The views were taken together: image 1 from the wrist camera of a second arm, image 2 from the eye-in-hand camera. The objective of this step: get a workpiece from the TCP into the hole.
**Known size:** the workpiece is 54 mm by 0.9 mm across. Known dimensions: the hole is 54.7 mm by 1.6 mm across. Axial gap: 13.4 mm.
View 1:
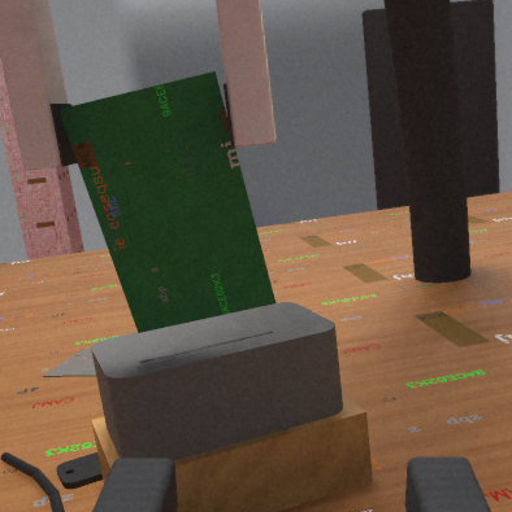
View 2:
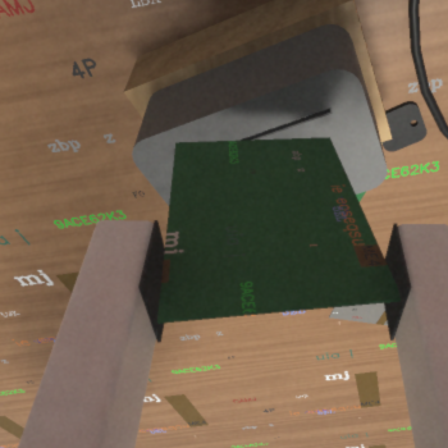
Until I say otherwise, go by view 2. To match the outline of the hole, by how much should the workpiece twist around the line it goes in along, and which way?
Anticlockwise, 23.4°.
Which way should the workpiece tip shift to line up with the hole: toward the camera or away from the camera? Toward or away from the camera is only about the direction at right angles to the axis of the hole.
away
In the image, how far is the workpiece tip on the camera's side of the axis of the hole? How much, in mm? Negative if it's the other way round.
6
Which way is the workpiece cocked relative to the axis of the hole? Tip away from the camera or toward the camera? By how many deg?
away, 9.8 degrees
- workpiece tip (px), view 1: (206, 318)
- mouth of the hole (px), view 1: (207, 346)
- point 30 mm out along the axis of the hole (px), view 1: (196, 272)
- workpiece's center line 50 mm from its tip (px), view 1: (168, 193)
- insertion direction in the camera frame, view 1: [0.11, 0.96, 0.26]
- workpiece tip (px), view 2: (254, 140)
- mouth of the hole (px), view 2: (262, 134)
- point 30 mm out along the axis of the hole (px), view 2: (260, 185)
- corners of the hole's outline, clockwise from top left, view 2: (200, 154), (327, 109), (329, 113), (202, 157)
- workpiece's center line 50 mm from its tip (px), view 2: (268, 219)
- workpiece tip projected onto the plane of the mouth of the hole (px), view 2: (255, 119)
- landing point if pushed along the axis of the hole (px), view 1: (211, 351)
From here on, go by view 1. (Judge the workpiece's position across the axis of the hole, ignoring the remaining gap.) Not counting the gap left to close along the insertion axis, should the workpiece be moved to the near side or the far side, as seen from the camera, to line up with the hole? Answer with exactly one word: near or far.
far
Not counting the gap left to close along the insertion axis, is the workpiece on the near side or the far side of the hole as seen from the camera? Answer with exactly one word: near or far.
near
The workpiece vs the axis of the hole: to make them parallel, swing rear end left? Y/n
no
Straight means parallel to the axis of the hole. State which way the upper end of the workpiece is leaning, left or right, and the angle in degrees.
Left, 8.1 degrees
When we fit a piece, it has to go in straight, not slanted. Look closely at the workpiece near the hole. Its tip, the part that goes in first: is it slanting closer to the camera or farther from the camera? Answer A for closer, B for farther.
B
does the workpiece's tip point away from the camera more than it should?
yes
